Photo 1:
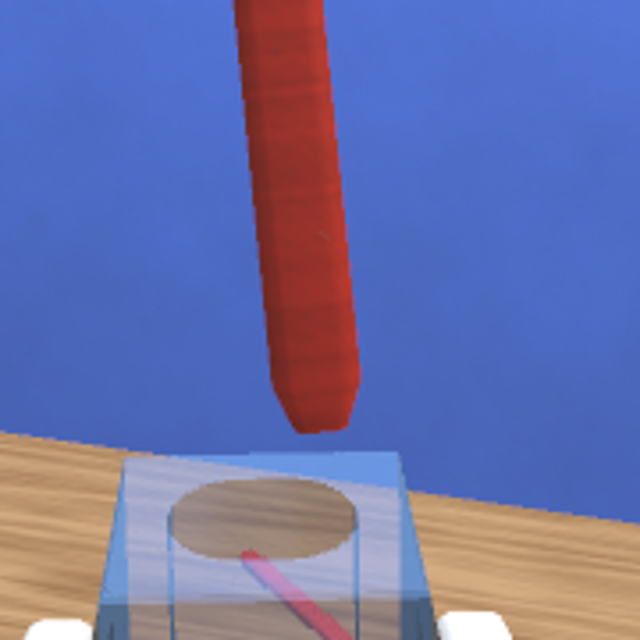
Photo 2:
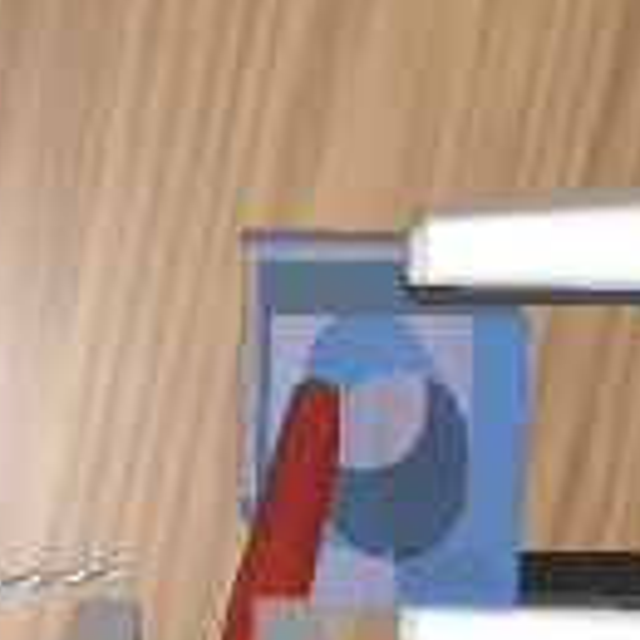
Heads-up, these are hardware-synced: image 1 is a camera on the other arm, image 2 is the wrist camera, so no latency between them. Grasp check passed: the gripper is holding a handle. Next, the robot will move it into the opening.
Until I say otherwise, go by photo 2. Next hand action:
Tilt the handle's rear end 7 deg to the right and 4 deg toward the top of the picture, pivoting on its leading end. Shift the handle 6.8 mm to the right and 5.4 mm toward the bottom of the picture. Then guide it straight in.
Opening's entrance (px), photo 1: (262, 517)
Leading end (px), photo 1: (321, 427)
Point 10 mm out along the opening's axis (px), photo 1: (260, 402)
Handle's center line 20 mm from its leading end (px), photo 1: (298, 202)
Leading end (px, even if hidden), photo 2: (317, 413)
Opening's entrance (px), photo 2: (396, 467)
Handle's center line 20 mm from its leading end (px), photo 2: (299, 487)
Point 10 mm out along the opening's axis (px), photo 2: (407, 494)
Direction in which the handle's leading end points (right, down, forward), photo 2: [0.12, -0.32, 0.94]
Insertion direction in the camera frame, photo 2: [0.00, -0.25, 0.97]
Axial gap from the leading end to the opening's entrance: 4.1 mm
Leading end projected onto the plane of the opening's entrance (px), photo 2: (315, 403)
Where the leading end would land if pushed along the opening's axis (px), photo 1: (321, 472)
